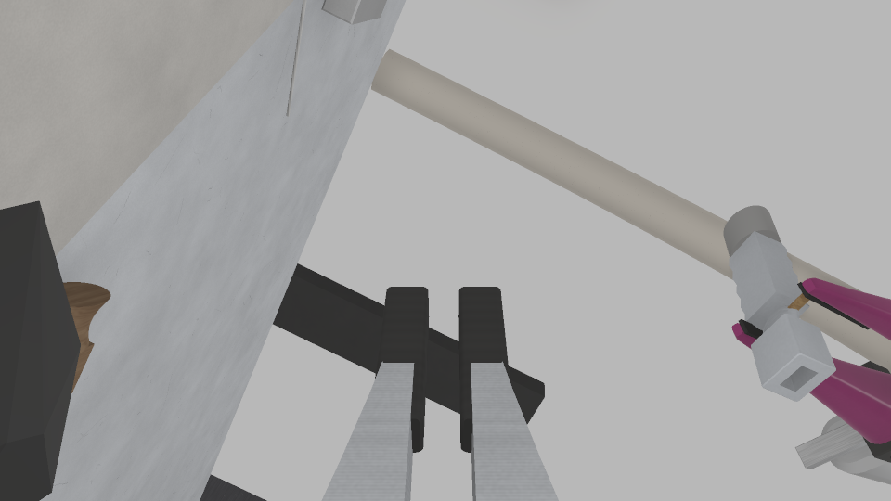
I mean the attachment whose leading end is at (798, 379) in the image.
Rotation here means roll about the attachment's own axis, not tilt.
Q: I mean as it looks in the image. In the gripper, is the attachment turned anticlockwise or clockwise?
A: Anticlockwise
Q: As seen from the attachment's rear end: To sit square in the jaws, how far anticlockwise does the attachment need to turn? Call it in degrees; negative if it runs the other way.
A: 15
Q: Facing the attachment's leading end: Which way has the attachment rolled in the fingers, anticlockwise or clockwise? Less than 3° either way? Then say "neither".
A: Anticlockwise
